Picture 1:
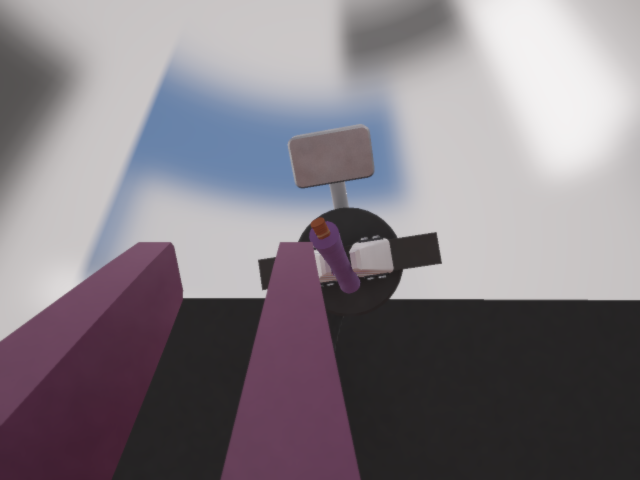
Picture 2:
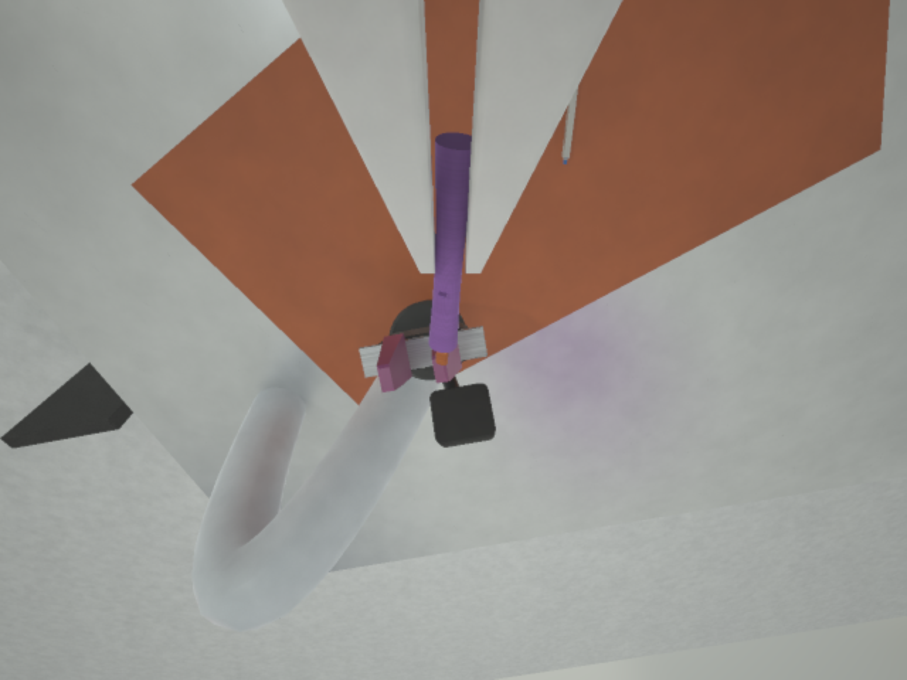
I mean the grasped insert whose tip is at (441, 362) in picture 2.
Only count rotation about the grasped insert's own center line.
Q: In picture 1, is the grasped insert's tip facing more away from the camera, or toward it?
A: toward

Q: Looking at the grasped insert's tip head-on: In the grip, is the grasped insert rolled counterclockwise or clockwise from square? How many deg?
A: counterclockwise, 17°

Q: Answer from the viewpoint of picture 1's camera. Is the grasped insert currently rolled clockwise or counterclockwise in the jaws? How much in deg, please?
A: counterclockwise, 17°
